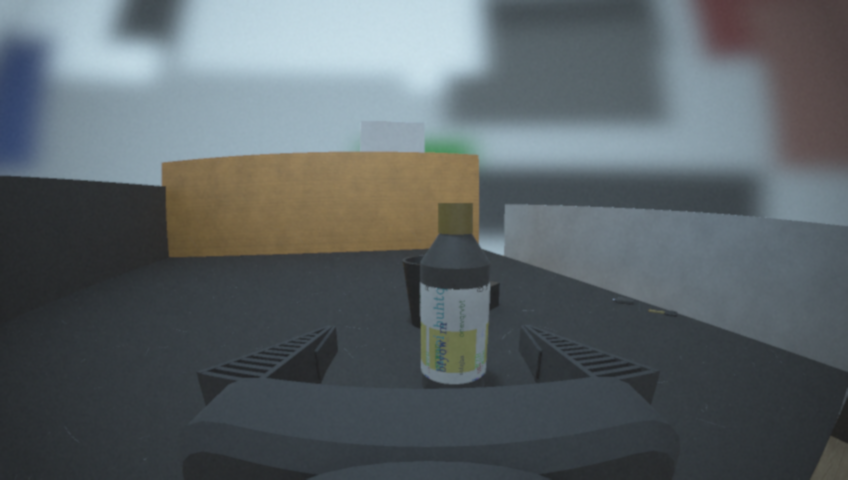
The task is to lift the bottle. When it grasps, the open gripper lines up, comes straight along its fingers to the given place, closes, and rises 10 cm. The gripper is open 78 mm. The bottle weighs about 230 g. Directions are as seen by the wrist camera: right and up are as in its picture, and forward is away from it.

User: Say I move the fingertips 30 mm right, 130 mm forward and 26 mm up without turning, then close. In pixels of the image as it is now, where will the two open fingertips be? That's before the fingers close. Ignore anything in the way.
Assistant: (414, 259) and (511, 259)

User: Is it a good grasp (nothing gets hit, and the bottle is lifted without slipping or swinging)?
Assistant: Yes
